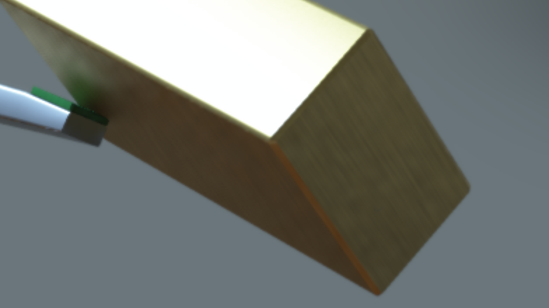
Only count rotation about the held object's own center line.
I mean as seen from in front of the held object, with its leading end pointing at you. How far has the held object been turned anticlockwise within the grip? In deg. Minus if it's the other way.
-23

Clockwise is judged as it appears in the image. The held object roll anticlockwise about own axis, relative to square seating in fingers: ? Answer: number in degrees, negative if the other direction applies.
-23

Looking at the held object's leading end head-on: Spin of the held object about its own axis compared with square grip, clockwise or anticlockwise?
clockwise

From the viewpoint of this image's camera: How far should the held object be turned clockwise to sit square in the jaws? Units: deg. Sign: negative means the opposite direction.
-23
